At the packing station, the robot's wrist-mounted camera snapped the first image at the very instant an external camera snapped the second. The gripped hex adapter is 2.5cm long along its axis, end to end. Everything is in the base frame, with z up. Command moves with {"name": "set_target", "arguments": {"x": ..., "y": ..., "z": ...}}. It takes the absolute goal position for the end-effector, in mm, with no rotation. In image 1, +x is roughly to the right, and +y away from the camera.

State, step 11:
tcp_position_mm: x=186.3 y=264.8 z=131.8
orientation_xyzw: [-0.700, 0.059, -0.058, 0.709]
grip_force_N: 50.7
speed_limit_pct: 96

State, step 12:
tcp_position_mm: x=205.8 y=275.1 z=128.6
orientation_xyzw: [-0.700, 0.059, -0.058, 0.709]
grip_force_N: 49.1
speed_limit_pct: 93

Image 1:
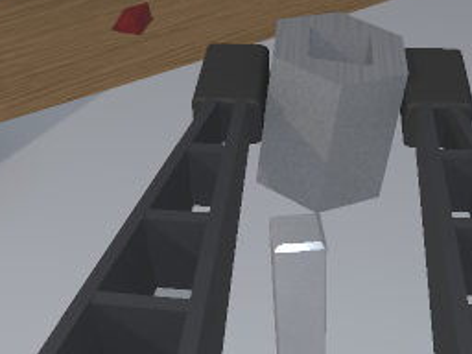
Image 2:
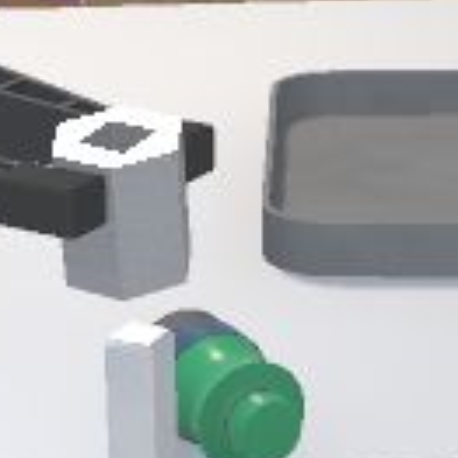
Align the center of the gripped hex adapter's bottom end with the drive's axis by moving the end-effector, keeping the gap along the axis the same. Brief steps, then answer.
Now at x=205.8 y=275.1 z=128.6
Move by x=-3.8 y=-0.4 z=0.0
x: 205.8 - 3.8 = 202.0
y: 275.1 - 0.4 = 274.7
z: 128.6 + 0.0 = 128.6
Final answer: {"name": "set_target", "arguments": {"x": 202.0, "y": 274.7, "z": 128.6}}

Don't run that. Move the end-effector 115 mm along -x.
{"name": "set_target", "arguments": {"x": 90.8, "y": 275.1, "z": 128.6}}
